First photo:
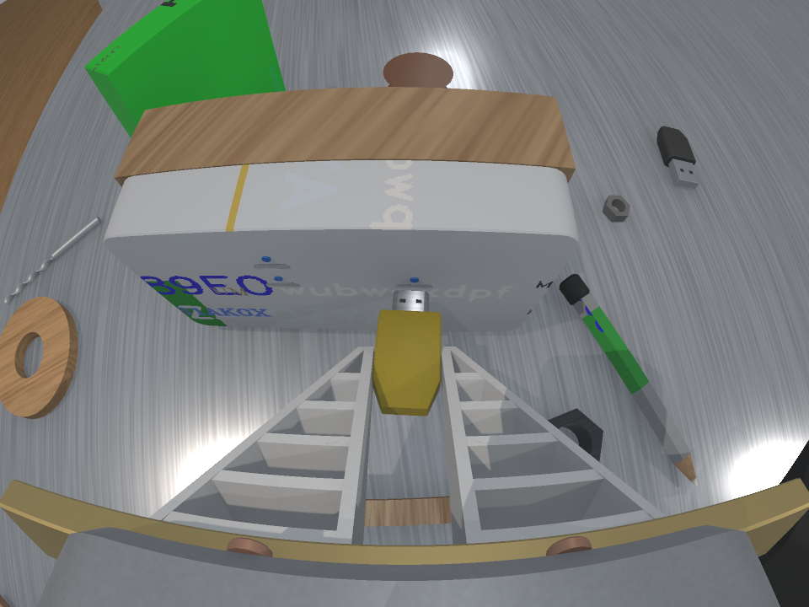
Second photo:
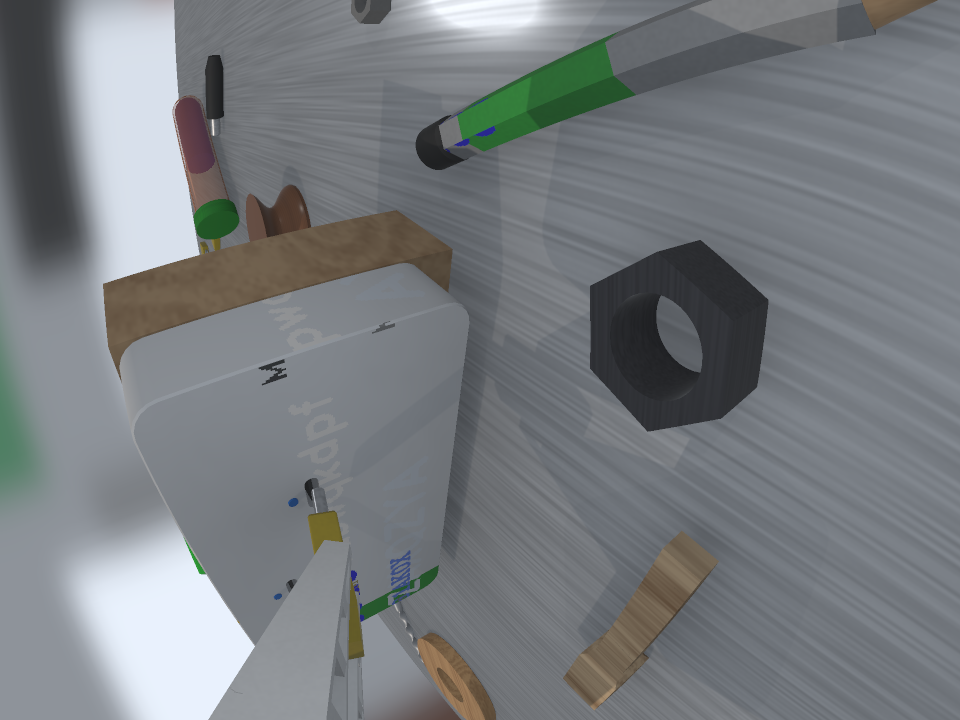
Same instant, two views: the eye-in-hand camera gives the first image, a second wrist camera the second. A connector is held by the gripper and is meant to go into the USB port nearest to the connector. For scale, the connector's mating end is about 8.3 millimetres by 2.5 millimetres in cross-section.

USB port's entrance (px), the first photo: (414, 286)
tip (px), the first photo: (411, 293)
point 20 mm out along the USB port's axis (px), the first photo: (413, 371)
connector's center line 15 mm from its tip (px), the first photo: (408, 347)
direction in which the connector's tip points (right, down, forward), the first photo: [0.05, -0.77, 0.63]
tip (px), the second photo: (319, 499)
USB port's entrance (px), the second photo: (313, 492)
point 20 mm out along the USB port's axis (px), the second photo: (365, 576)
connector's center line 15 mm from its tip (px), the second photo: (333, 570)
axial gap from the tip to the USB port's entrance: 1 mm
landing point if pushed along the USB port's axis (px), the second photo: (316, 493)
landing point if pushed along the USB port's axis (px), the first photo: (411, 287)
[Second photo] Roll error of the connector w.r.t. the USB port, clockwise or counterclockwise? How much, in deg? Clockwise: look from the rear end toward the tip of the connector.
0 degrees
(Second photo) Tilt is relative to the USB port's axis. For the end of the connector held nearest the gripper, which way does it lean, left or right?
left
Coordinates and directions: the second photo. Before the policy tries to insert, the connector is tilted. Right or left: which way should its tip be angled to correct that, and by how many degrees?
Left, 18 degrees
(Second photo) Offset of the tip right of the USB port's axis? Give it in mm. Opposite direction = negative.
0
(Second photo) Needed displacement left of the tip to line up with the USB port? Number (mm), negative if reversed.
0
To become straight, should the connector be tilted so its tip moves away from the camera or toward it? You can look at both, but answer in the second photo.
It should be tilted so its tip moves toward the camera.
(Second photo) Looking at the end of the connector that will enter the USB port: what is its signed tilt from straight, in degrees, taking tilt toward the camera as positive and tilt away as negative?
-2°
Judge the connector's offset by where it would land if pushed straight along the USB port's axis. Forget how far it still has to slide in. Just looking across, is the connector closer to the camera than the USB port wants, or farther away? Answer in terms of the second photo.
farther away
